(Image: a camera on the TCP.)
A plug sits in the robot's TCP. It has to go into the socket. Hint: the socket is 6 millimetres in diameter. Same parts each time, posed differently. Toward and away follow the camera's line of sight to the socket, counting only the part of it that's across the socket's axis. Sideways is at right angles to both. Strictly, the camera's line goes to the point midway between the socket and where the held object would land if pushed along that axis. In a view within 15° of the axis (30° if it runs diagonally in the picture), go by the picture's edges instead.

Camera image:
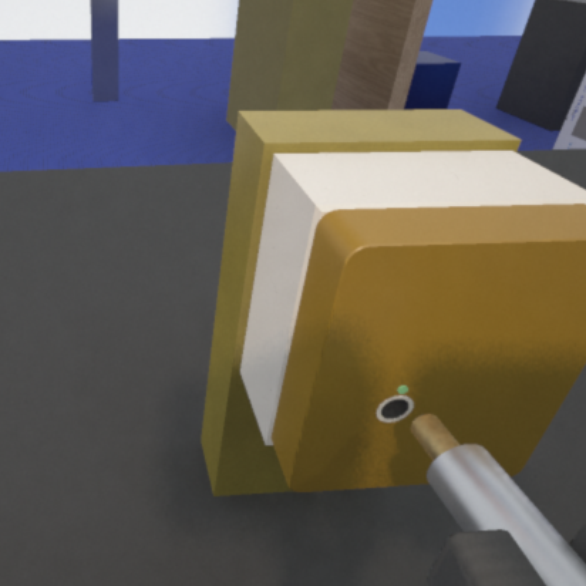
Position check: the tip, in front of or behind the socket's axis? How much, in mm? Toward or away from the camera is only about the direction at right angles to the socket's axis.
4.0 mm in front

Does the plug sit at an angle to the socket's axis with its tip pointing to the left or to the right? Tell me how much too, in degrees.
4° left

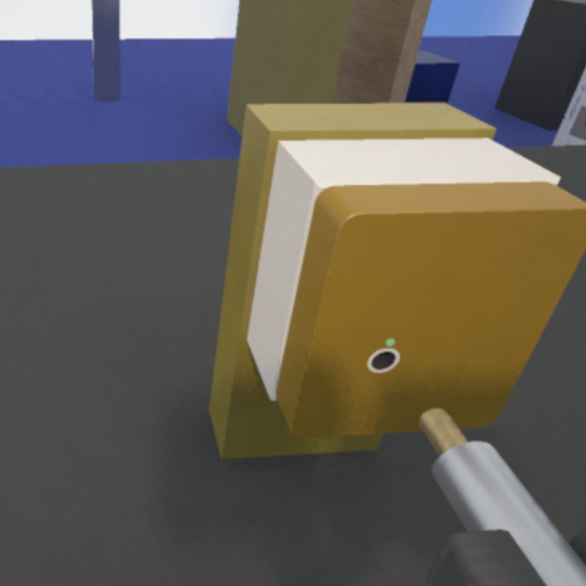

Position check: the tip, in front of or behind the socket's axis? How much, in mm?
11.3 mm in front

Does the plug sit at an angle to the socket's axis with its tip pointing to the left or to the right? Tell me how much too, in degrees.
0°

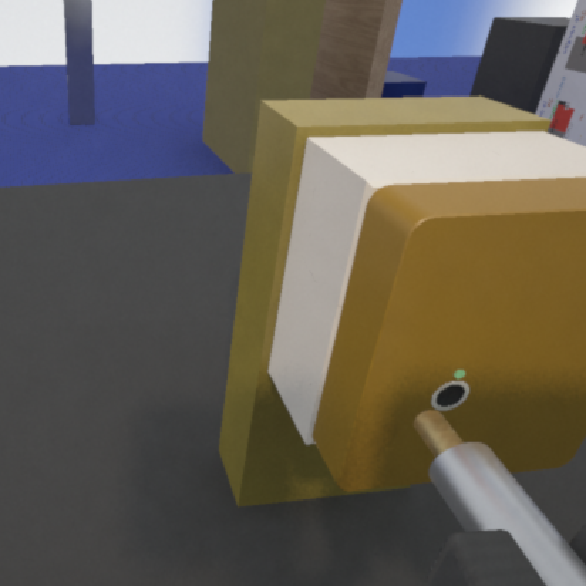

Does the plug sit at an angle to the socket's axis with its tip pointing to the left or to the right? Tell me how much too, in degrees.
2° right

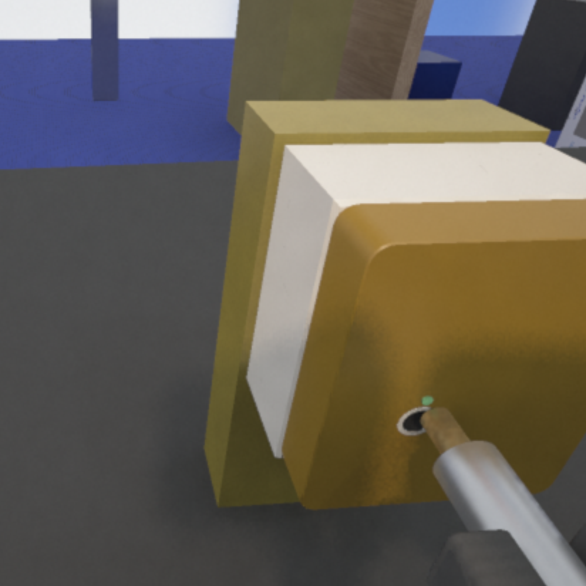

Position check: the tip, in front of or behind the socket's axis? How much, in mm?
0.1 mm in front

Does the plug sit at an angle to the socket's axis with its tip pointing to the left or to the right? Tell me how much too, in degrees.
1° right

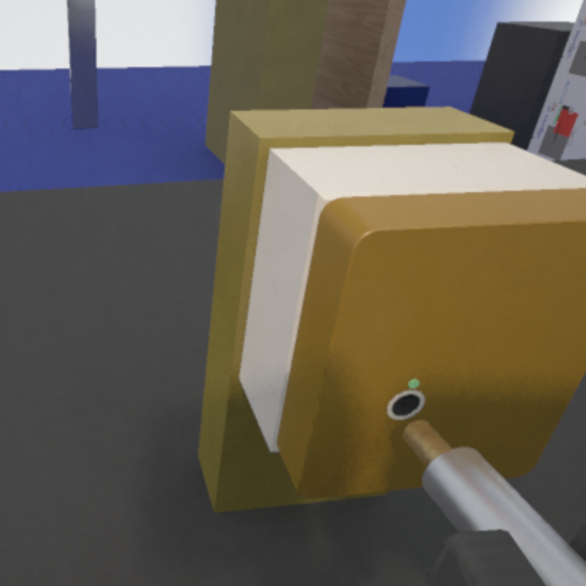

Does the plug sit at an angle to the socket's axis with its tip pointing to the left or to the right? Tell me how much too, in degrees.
4° left

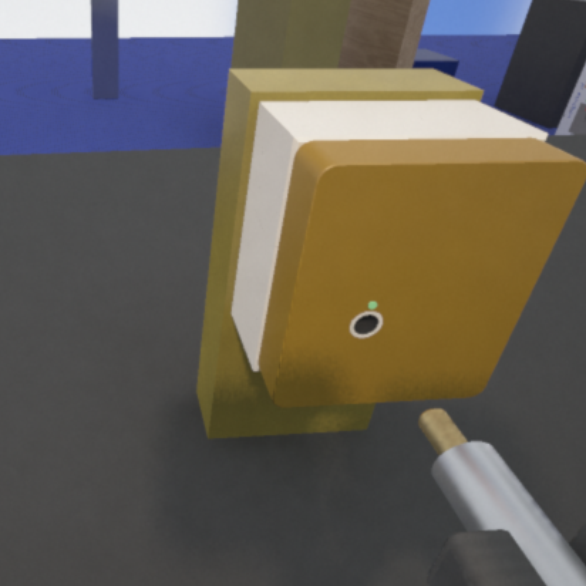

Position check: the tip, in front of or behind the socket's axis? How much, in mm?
0.0 mm

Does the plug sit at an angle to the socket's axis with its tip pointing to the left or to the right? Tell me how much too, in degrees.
0°
